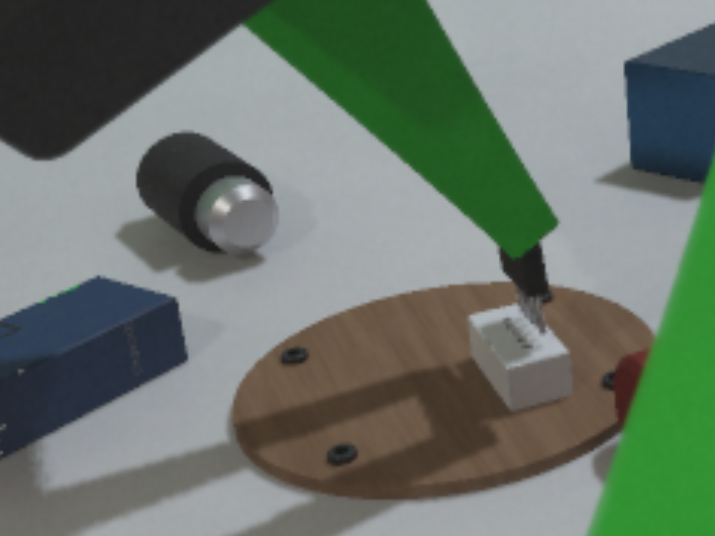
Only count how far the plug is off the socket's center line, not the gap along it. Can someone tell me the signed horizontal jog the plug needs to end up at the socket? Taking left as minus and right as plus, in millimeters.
-3.5 mm

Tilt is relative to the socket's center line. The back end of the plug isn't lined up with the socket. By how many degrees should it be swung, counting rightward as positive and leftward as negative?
+4.3°

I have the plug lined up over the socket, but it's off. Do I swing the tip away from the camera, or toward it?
Away from the camera.
